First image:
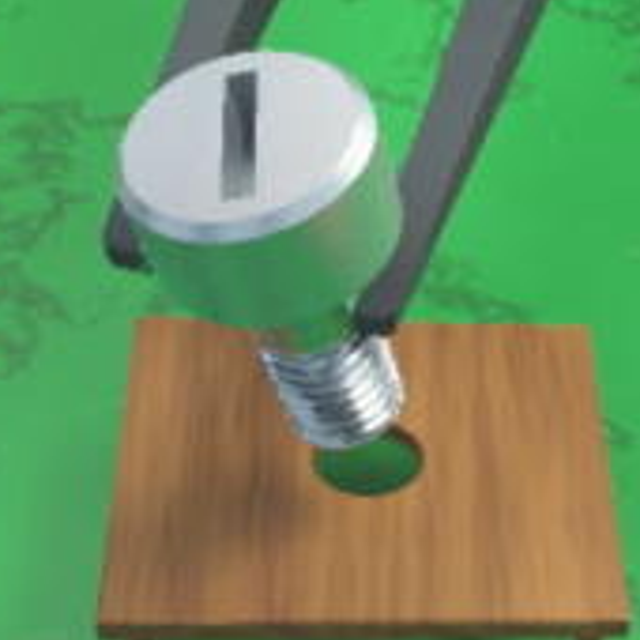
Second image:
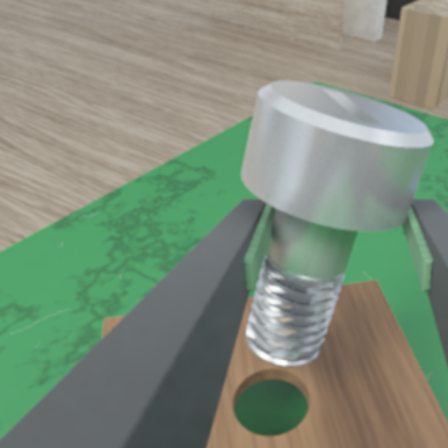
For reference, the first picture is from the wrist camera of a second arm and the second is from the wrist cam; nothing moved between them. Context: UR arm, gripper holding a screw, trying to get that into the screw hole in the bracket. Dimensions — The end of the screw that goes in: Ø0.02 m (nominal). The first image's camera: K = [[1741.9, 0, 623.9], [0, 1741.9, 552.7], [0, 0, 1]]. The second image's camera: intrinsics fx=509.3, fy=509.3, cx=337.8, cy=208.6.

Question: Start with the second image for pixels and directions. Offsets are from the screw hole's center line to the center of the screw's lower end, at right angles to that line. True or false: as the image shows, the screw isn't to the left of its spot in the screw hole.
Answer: True
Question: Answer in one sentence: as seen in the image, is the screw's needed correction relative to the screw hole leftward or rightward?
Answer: Its needed correction is leftward.
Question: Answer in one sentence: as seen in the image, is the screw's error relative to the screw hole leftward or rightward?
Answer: Its error is rightward.
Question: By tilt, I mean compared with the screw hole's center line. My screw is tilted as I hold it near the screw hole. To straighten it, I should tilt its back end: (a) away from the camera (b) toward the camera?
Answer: b
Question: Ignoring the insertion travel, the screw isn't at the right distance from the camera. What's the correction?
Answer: Bring it closer to the camera.
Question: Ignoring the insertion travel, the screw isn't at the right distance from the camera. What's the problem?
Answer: It's too far from the camera.
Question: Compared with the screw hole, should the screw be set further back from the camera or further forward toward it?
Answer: Further forward
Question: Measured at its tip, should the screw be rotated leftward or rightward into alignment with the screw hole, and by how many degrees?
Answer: Rightward, 11.8°
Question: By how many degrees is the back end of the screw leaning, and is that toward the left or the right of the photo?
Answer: 11.8°, toward the right.
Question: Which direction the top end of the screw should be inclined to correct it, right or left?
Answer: It should be inclined to the left.
